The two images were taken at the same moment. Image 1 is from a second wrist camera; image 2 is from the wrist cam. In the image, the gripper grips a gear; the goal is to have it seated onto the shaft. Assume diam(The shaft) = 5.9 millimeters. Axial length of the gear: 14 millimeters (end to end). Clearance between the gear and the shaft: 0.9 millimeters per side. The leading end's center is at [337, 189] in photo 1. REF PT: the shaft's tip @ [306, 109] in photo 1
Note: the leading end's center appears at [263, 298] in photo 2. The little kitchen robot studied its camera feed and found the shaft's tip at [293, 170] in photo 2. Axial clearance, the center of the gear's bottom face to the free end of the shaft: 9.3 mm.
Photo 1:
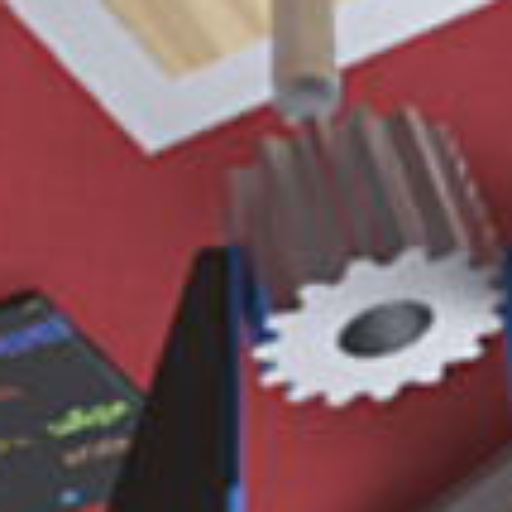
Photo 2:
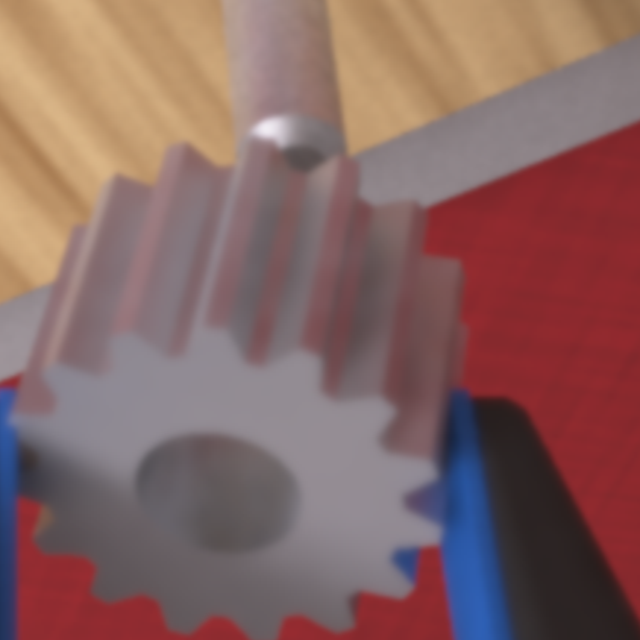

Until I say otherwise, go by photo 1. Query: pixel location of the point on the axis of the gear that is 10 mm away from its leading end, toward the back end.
[371, 289]
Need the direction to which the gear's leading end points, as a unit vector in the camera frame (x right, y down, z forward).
[-0.22, -0.76, 0.62]
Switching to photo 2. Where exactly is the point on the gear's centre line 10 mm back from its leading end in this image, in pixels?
[231, 436]
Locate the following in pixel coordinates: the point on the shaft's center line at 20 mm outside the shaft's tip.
[327, 463]
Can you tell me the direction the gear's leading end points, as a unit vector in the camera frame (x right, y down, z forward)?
[0.22, -0.64, 0.74]
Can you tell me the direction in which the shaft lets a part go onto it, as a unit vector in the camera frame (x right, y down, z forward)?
[0.00, -0.72, 0.70]
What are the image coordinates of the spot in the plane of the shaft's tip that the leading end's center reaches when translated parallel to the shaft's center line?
[251, 170]
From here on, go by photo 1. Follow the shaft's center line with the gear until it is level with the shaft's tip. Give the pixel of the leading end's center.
[332, 109]
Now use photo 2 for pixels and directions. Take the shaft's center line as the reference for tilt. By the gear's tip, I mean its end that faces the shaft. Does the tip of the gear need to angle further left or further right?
Further left
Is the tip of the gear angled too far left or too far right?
Too far right
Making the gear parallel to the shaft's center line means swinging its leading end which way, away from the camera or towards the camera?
towards
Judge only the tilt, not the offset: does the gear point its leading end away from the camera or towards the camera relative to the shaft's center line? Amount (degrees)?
away, 6.8 degrees
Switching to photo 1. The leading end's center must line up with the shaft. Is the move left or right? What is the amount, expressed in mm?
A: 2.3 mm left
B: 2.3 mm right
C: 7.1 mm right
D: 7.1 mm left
A
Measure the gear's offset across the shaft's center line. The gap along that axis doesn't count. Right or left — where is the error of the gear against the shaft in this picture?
Right
